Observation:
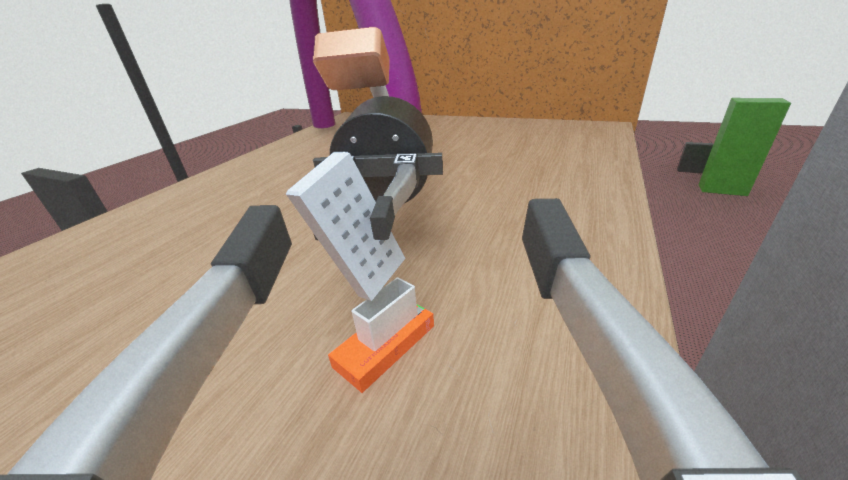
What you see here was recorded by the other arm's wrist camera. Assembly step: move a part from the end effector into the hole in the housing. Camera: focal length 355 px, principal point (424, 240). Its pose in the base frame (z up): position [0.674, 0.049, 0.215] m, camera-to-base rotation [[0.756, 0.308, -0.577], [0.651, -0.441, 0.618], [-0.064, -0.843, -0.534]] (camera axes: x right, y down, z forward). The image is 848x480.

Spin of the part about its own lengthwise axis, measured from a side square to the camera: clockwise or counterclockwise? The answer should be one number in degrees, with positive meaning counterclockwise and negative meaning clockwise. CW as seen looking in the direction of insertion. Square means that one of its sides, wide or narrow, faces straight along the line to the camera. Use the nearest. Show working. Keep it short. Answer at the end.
Across its lower end, its midline runs from (367, 298) to (398, 259)
Square to the camera, that would run from (360, 292) to (405, 264)
So it's rolled about 29° counterclockwise
=> 29
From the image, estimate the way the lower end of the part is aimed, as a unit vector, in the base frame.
[0.13, 0.27, -0.95]
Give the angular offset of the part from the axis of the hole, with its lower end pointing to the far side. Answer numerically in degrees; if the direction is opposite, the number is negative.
4
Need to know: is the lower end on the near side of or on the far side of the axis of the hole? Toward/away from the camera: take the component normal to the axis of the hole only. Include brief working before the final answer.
Lower end at (383, 278), hole at (384, 297)
Gap along the axis ≈ 13.9 mm
Pushed straight in, it lands at (385, 293)
Its miss has a component of 4.5 px to the far side
Scale that way ≈ 0.89 px/mm
Offset = 4.5 / 0.89 = 5.1 mm
=> far side
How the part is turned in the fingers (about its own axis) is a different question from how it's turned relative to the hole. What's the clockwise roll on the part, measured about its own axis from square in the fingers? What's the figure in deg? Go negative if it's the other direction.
30
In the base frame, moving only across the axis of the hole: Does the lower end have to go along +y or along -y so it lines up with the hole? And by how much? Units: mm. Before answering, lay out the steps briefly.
Move right ≈ -1.7 mm, along [0.61, 0.79, 0.00]
Move to the far side ≈ -5.1 mm, along [-0.79, 0.61, 0.00]
y: -1.7 × 0.79 + -5.1 × 0.61 = -4.5 mm
=> -y, 4.5 mm
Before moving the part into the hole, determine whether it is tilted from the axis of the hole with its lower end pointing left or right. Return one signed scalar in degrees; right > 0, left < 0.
17
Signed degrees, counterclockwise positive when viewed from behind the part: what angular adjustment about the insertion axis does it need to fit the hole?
-5
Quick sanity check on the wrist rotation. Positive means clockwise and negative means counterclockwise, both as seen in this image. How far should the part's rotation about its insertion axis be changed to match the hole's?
5°
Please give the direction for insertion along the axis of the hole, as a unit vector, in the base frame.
[0.00, 0.00, -1.00]
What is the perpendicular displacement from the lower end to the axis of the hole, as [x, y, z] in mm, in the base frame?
[2.9, -4.4, 0.0]
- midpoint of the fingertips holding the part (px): (349, 229)
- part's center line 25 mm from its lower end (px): (368, 253)
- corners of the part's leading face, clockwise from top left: (393, 258), (403, 260), (372, 300), (362, 296)
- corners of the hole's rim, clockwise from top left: (353, 310), (397, 278), (412, 286), (368, 320)
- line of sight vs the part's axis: 51°
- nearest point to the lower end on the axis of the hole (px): (381, 282)
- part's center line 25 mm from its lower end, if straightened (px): (378, 249)
